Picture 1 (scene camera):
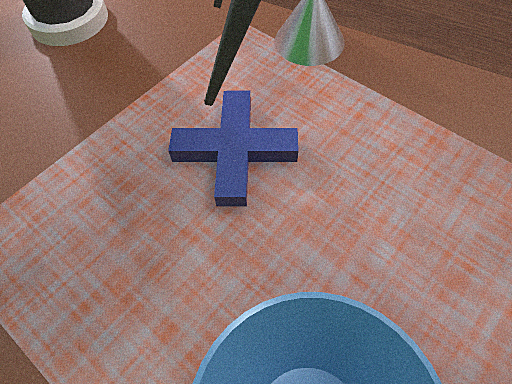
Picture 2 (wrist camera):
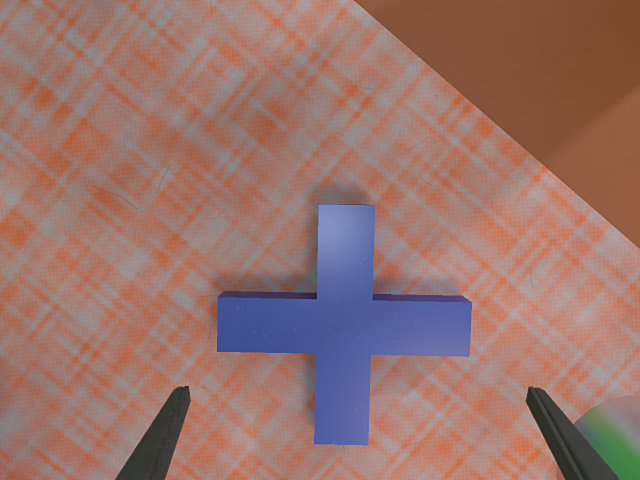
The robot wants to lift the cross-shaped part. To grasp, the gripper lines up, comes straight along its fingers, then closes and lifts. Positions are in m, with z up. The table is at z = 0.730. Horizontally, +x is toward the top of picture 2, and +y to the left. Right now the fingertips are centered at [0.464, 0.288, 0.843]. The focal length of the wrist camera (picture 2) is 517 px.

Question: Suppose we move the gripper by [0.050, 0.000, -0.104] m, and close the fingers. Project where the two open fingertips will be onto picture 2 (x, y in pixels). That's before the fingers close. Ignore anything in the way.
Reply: [244, 205] and [442, 205]

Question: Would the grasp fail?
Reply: No.

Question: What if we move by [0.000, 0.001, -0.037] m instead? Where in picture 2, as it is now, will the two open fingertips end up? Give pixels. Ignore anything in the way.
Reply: [213, 352] and [480, 352]

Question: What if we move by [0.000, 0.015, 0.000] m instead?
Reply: [134, 392] and [470, 393]

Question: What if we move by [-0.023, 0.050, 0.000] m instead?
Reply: [11, 474] and [342, 475]

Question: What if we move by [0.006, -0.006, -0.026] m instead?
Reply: [227, 343] and [512, 343]

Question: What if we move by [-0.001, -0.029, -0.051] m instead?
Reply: [302, 342] and [550, 342]
